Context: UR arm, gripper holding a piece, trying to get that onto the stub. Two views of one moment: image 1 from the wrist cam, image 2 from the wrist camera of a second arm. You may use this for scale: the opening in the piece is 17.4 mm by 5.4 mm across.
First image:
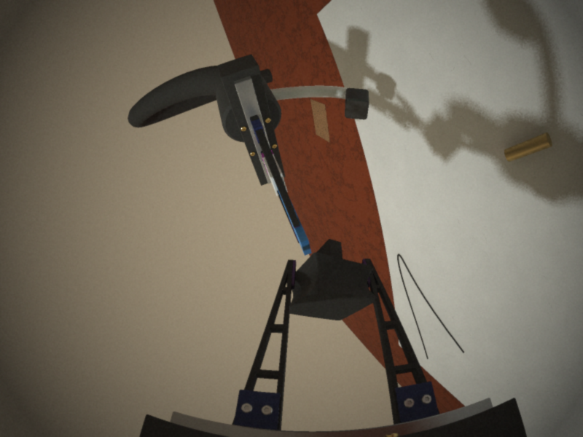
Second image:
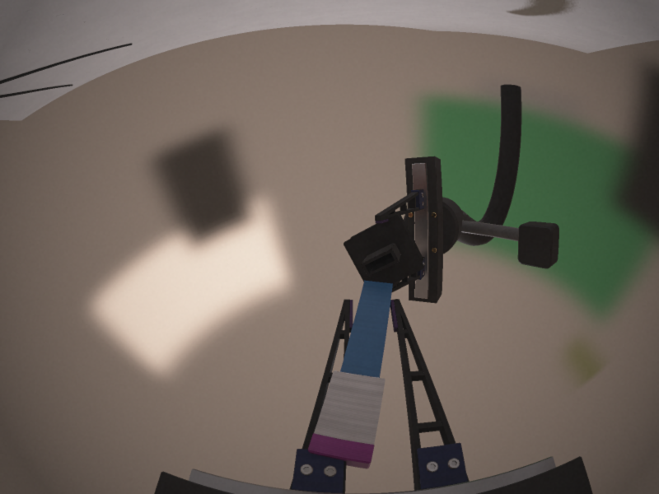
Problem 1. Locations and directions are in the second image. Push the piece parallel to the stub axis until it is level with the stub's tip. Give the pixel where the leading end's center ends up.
[378, 268]
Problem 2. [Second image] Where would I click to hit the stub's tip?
[378, 285]
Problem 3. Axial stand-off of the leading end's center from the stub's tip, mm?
6.0 mm
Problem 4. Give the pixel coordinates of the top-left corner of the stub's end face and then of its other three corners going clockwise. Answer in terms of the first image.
[300, 242], [308, 239], [311, 252], [304, 255]
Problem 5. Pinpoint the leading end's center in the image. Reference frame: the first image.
[327, 248]
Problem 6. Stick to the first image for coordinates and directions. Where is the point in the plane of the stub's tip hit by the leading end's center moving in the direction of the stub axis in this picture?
[323, 241]
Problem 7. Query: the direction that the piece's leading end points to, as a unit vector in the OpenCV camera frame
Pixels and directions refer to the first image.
[0.03, -0.74, 0.67]
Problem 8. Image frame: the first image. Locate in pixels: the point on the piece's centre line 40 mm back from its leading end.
[329, 306]
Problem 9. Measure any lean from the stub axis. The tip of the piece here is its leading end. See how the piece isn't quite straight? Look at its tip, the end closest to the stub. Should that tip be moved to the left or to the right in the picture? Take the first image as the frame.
Left
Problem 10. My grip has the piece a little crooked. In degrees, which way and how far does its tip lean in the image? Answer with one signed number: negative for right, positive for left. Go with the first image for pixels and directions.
-19°
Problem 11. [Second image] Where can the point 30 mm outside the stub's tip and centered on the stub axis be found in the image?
[383, 257]
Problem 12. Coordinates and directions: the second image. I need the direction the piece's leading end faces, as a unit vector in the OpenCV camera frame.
[-0.28, 0.17, -0.95]
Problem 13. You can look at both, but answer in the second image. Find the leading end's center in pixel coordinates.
[379, 263]
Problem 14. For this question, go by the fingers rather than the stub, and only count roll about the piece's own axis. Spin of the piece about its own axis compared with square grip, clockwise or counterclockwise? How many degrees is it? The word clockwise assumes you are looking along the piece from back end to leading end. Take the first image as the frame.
Clockwise, 26 deg
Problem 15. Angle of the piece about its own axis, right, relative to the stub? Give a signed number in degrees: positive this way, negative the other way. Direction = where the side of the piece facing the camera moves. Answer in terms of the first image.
34
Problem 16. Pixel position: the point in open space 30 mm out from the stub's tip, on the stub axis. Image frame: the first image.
[323, 286]
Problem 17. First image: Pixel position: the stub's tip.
[306, 248]
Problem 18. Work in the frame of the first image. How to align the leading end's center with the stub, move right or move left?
Left
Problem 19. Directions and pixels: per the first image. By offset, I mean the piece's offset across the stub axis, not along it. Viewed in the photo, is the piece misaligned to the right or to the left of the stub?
Right
